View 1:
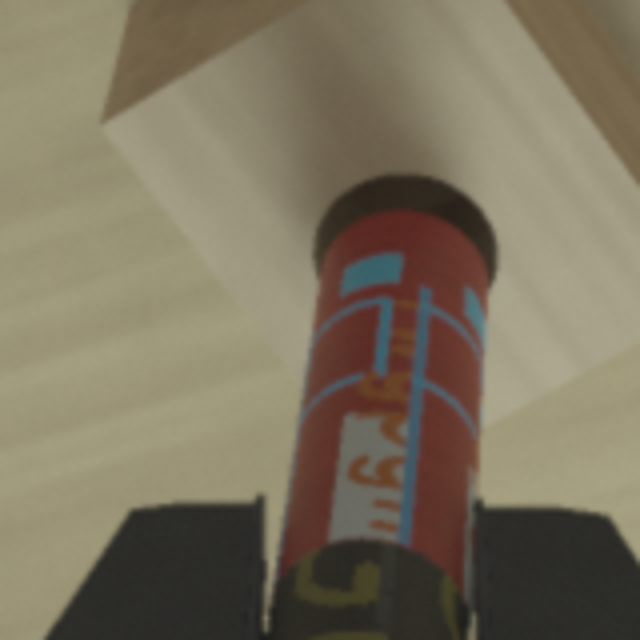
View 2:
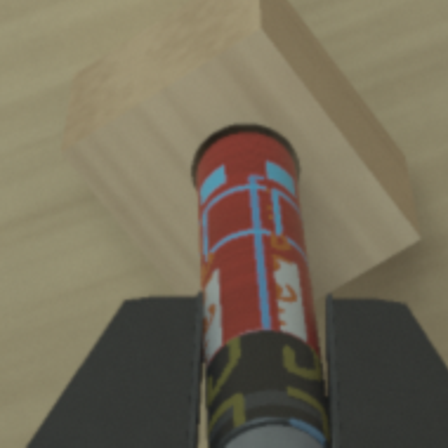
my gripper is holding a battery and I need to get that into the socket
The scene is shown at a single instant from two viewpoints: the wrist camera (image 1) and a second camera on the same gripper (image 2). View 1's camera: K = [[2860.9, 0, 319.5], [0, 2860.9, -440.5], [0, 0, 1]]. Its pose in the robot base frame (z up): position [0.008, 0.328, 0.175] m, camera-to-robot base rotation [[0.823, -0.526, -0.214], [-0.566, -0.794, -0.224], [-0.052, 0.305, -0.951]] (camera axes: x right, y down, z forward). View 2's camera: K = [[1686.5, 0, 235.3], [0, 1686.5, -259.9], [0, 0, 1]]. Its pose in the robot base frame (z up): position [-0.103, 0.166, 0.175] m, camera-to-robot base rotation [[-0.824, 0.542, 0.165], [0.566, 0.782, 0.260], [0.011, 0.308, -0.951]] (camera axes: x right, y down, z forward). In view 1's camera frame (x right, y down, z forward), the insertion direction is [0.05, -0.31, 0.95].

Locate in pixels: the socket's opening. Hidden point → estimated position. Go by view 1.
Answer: (405, 255)

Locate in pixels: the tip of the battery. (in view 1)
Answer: (404, 281)

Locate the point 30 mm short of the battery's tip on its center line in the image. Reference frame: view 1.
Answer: (372, 592)

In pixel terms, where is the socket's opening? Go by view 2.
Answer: (245, 171)

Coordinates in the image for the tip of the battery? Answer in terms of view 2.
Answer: (246, 174)

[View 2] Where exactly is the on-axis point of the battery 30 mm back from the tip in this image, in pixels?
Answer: (262, 360)

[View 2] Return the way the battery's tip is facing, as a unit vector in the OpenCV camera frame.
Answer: [-0.04, -0.31, 0.95]

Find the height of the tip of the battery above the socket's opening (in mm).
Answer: 2 mm

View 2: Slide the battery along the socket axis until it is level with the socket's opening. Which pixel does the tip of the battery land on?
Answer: (245, 165)

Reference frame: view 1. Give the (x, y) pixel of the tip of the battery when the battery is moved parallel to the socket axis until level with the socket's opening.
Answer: (405, 266)

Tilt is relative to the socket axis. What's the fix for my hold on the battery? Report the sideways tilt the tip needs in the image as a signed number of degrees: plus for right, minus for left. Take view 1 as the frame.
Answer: -2°

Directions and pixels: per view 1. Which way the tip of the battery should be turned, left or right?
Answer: It should be turned to the left.
